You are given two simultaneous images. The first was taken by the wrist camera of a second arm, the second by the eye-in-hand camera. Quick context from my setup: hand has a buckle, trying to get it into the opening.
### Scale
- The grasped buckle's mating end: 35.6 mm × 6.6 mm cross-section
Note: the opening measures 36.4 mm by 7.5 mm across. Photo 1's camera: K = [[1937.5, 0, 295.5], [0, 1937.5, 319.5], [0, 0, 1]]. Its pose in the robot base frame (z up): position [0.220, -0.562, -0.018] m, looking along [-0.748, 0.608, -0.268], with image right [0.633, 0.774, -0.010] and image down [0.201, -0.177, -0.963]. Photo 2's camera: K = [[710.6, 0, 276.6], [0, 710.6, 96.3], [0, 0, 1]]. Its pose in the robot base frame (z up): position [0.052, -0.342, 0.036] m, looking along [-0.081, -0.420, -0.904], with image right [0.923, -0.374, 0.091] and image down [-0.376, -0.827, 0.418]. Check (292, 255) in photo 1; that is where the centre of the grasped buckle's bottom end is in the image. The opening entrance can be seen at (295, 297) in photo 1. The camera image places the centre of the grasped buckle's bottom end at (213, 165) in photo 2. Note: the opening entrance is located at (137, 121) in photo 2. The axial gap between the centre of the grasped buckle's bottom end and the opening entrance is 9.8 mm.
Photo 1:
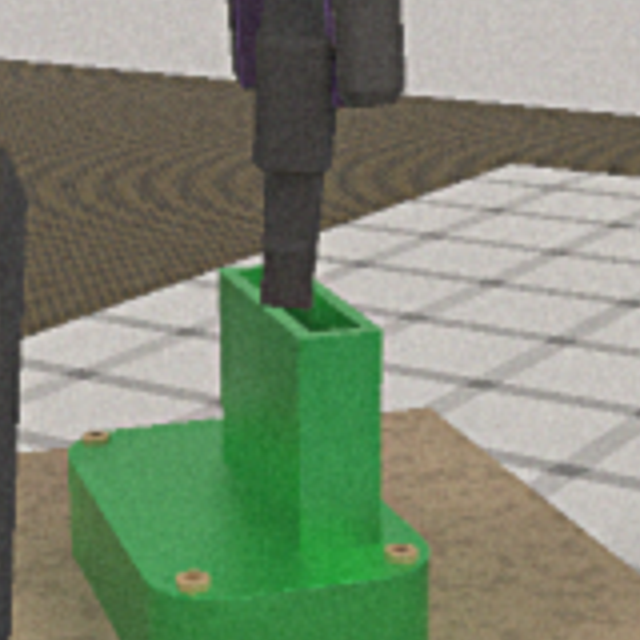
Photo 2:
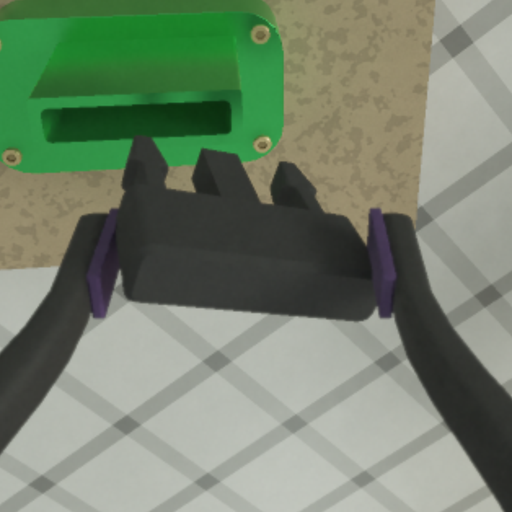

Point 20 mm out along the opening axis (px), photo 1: (294, 158)
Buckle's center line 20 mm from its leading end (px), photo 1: (299, 114)
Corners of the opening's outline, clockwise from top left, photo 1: (235, 270), (282, 266), (363, 327), (310, 332)
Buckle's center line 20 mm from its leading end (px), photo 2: (238, 225)
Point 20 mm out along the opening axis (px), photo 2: (127, 175)
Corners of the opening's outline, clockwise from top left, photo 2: (39, 109), (230, 100), (232, 134), (45, 143)
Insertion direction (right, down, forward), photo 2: [-0.09, -0.42, 0.90]
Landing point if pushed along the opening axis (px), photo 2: (213, 140)
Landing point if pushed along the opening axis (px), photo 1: (293, 326)
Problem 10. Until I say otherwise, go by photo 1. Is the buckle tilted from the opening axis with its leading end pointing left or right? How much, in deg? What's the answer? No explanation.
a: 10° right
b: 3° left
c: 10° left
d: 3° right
b
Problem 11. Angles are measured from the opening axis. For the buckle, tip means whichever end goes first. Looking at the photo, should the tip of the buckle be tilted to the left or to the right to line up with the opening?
To the right.
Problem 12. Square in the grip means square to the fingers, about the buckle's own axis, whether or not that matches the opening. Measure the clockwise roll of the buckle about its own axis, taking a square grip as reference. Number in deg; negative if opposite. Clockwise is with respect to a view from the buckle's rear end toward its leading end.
+20
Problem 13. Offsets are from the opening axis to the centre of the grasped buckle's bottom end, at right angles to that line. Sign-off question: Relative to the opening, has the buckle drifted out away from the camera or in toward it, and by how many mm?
In toward the camera, 15 mm
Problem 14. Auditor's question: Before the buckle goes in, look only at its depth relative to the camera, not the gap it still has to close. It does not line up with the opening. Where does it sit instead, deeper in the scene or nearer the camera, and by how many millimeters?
Nearer the camera, 15 mm
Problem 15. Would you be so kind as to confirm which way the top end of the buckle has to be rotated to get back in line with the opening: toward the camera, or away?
Away
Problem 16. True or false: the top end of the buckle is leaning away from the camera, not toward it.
False
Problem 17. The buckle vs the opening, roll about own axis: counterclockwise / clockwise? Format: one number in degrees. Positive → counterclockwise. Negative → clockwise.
-20
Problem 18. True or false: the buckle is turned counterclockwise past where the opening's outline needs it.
False
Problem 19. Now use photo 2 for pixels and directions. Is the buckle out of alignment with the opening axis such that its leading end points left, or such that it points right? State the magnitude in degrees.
Left, 11°
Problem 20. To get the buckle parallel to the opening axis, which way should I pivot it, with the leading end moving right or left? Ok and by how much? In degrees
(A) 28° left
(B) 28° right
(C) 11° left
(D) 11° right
D
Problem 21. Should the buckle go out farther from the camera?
No
